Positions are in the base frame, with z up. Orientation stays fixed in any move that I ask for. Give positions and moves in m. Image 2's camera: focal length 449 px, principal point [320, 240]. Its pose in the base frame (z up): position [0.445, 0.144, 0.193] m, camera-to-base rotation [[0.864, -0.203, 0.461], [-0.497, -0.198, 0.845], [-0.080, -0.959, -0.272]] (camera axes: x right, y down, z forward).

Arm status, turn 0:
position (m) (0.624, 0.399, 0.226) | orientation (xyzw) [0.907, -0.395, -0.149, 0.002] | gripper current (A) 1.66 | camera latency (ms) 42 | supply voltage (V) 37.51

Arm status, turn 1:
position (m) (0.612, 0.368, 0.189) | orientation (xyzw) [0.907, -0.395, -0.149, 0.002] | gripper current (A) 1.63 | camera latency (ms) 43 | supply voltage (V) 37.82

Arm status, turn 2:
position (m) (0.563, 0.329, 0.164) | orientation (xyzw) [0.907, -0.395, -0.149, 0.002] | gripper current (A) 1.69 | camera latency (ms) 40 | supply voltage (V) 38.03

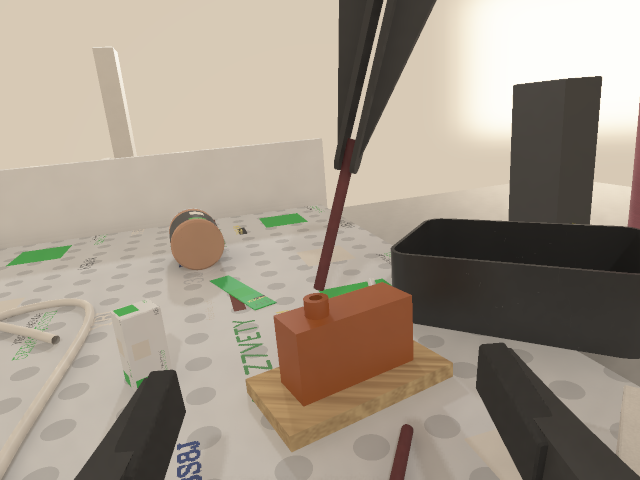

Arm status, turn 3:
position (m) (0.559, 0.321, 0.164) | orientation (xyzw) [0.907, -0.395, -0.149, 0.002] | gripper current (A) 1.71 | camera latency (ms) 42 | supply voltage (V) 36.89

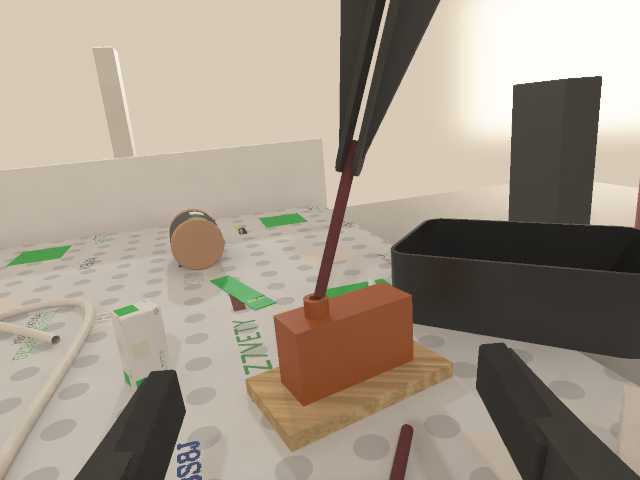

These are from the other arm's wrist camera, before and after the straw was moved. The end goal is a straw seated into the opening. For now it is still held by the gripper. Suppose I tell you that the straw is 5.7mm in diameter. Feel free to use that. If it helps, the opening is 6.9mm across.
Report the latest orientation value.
[0.907, -0.395, -0.149, 0.002]
